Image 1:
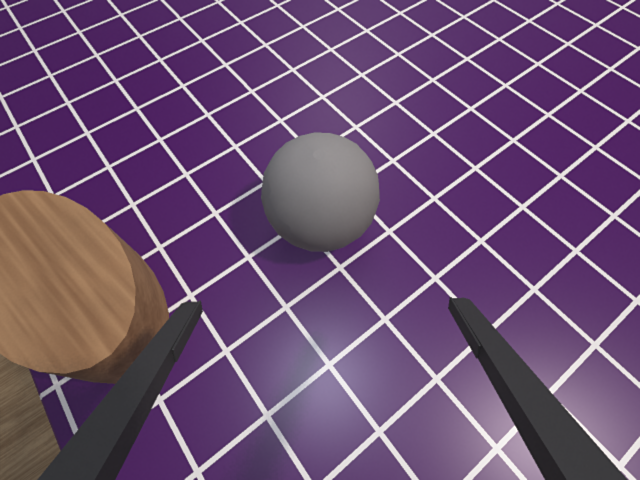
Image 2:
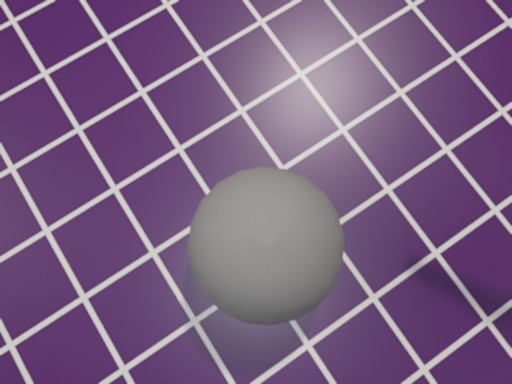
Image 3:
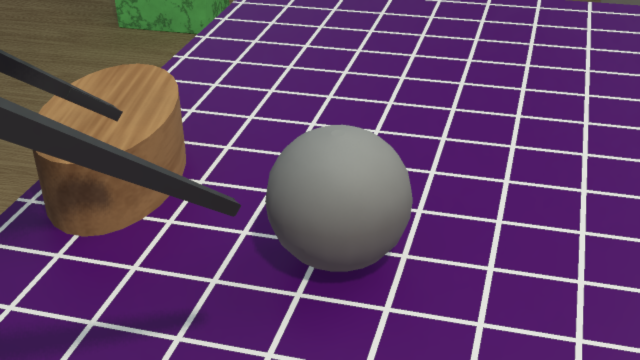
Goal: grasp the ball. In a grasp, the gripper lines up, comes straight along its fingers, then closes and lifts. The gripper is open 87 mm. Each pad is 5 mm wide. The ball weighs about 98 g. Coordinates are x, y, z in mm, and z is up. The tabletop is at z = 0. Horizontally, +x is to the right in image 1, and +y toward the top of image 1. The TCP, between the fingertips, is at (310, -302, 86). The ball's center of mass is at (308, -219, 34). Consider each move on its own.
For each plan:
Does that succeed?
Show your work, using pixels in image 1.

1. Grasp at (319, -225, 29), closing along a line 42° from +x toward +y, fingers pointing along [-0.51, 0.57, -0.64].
Open fingertips: (281, 250) and (390, 165)
Their height above the table: 29 mm
Way in: clear.
The fingers overlap it by 27 mm from their tips.
Width at the pads: 63 mm
Once gripped, the pads press on it about 20° from head-on.
Weight: about 98 g
Center of mass: (320, 193)
The pads can hold that.
Answer: Yes.

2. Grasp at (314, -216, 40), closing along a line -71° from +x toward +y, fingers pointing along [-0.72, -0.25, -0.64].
Open fingertips: (306, 127) and (359, 246)
Their height above the table: 40 mm
Way in: clear.
The fingers overlap it by 25 mm from their tips.
Width at the pads: 63 mm
Once gripped, the pads press on it about 20° from head-on.
Weight: about 98 g
Center of mass: (320, 193)
The pads can hold that.
Answer: Yes.

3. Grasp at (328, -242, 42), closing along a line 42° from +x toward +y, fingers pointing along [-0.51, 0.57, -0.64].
Open fingertips: (294, 270) and (413, 175)
Their height above the table: 42 mm
Way in: clear.
The fingers overlap it by 3 mm from their tips.
They meet a corner or a slope.
That's too steep for friction to hold.
Answer: No.
